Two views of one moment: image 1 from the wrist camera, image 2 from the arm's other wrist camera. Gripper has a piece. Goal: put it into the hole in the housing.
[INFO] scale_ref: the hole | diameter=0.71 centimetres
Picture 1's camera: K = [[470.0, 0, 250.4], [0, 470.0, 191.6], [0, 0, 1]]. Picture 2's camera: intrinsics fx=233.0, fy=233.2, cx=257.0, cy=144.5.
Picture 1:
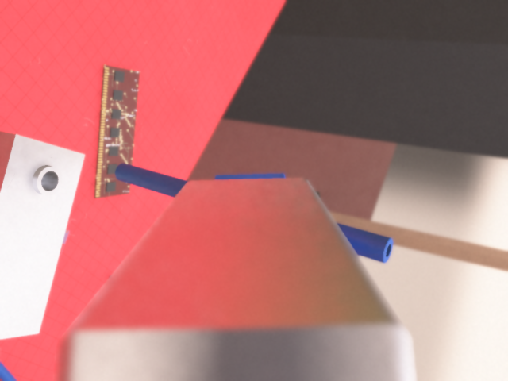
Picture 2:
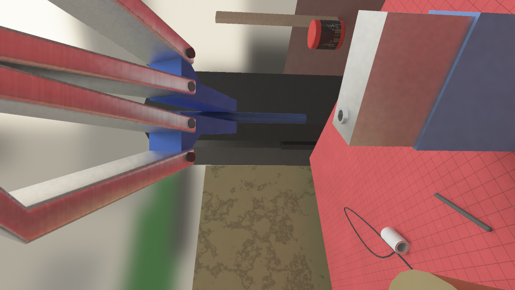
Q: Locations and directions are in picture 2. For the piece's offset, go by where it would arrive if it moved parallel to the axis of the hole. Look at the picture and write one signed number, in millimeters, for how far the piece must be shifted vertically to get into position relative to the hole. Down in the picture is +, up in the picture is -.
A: -3 mm
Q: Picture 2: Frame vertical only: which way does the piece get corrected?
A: Toward the top
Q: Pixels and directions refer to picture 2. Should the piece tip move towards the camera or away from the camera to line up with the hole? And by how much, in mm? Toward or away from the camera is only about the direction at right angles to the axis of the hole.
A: Towards, 17 mm
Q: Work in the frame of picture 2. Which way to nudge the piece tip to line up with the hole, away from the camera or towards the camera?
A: Towards
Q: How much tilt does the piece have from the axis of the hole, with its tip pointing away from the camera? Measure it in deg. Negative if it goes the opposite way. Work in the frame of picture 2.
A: +7
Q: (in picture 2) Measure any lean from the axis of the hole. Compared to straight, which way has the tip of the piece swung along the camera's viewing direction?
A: Away from the camera
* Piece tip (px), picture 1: [122, 171]
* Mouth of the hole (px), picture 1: [50, 181]
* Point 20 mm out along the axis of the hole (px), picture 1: [92, 192]
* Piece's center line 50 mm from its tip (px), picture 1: [234, 205]
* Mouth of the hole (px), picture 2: [340, 115]
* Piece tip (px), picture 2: [304, 118]
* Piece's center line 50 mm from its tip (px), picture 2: [231, 117]
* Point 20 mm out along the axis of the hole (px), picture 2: [308, 114]
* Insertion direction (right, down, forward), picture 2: [1.00, 0.01, 0.07]
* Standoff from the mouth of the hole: 18 mm
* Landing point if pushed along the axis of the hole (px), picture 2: [330, 119]
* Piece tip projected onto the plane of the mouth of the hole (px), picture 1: [86, 163]
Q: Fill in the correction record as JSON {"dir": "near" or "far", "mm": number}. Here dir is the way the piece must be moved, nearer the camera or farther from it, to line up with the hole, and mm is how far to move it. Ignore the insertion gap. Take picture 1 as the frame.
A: {"dir": "near", "mm": 14}
